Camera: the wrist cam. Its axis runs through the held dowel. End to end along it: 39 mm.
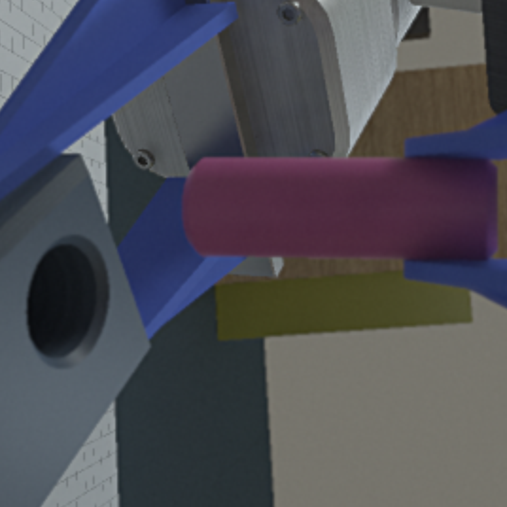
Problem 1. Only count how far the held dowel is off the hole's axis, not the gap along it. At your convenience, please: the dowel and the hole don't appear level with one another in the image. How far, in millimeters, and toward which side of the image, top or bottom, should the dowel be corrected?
Toward the bottom, 13.5 mm
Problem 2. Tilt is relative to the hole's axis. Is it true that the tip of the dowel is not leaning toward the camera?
No
